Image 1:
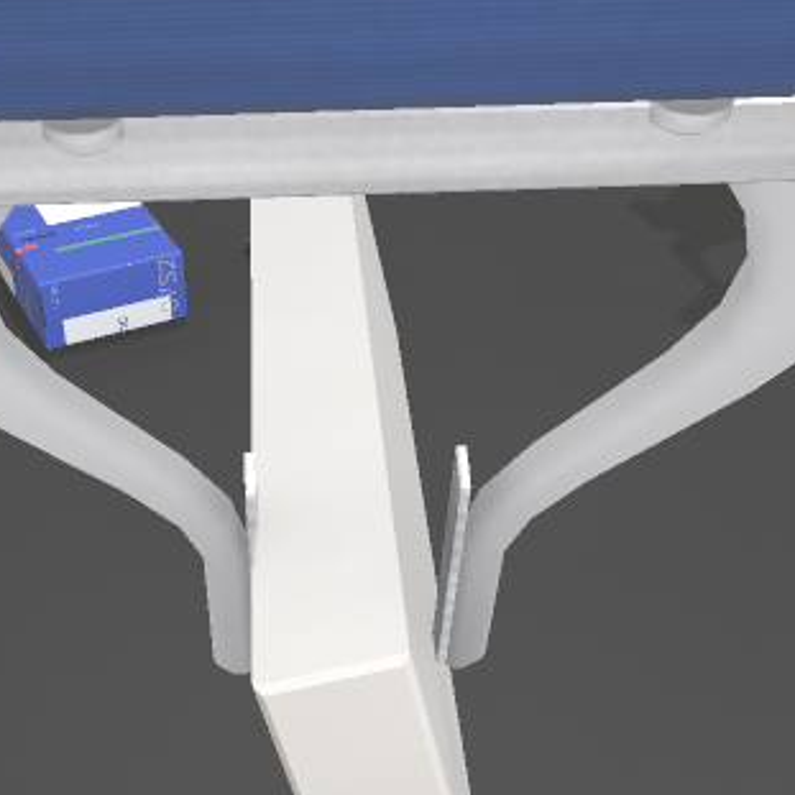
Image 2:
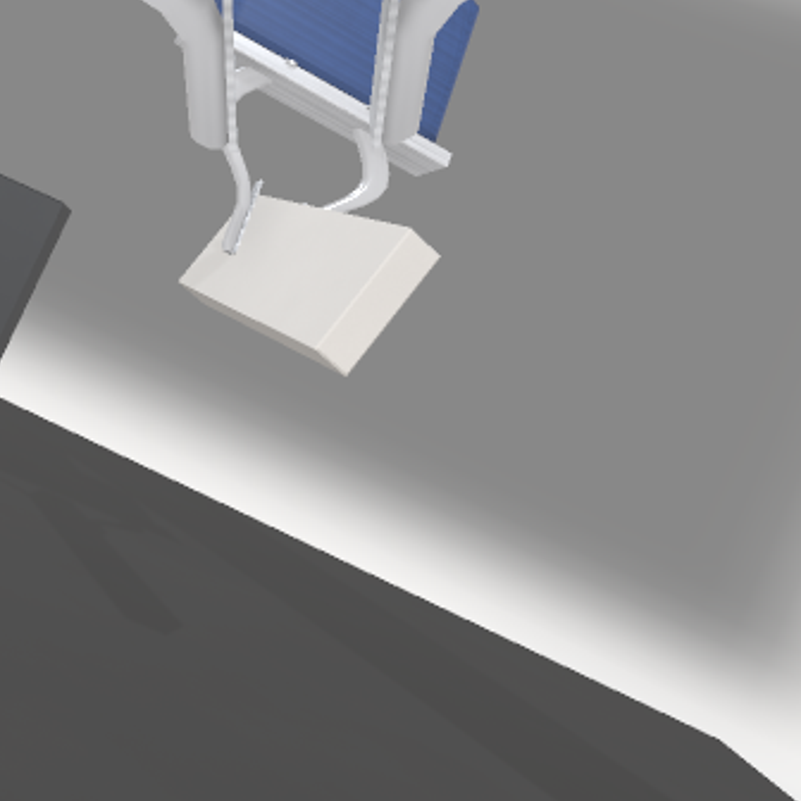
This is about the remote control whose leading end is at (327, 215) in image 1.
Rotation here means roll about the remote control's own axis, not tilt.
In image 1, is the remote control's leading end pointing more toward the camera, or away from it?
Away
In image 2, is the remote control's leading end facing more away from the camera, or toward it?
Toward
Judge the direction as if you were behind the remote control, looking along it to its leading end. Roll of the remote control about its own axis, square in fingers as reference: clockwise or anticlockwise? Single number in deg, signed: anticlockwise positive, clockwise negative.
14
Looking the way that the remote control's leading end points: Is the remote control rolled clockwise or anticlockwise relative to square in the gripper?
Anticlockwise
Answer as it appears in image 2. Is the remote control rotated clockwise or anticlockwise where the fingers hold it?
Clockwise
